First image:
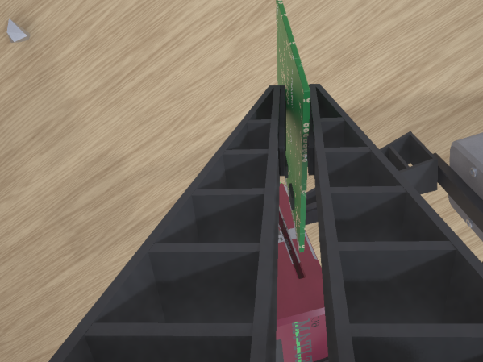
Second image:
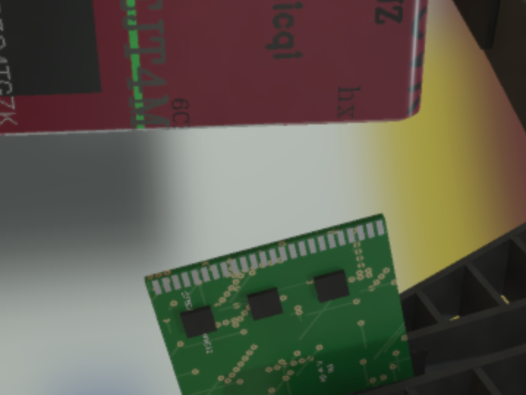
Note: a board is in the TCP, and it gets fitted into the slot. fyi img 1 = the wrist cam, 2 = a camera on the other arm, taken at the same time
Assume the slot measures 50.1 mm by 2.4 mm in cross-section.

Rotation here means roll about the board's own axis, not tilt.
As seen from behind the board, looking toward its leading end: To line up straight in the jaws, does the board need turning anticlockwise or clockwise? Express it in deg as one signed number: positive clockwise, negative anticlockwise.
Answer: +8

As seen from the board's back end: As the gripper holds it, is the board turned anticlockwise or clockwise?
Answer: anticlockwise

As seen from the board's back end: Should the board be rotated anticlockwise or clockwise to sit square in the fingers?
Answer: clockwise
